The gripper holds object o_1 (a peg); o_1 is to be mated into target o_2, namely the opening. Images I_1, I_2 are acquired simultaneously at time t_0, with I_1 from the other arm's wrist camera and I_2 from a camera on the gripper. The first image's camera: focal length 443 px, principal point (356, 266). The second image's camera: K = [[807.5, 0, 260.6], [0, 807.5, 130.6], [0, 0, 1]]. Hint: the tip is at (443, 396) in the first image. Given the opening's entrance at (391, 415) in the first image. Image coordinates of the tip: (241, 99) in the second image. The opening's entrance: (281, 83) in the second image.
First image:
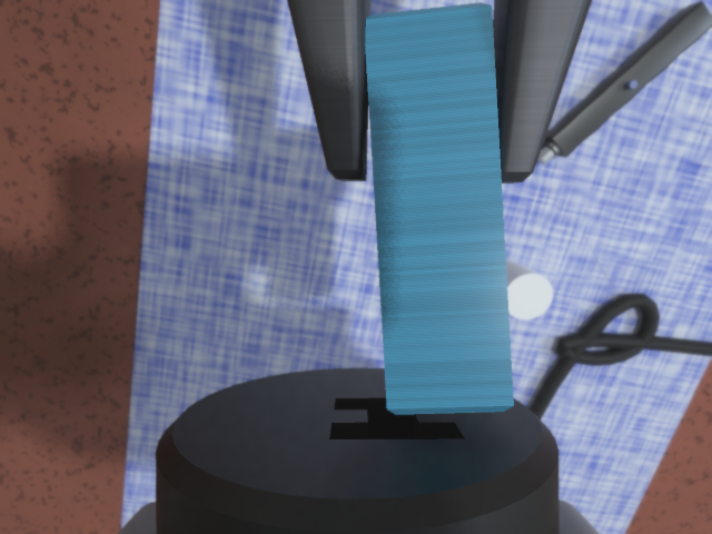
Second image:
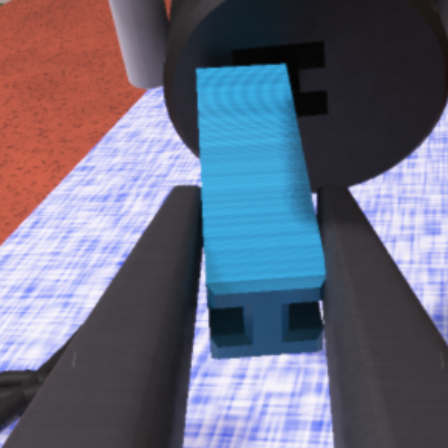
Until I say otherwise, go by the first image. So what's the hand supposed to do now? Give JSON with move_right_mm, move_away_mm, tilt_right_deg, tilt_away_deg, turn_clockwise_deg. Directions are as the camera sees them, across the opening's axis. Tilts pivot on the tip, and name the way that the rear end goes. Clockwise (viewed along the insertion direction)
{"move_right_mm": -7.8, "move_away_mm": -2.1, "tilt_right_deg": 3, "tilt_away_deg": 1, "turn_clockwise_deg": -5}
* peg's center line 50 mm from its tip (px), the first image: (424, 66)
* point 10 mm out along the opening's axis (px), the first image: (391, 349)
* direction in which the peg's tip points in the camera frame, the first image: [0.06, 1.00, 0.02]
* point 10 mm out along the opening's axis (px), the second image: (284, 114)
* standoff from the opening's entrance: 2.5 mm
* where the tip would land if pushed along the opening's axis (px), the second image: (241, 91)
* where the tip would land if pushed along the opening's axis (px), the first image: (443, 413)
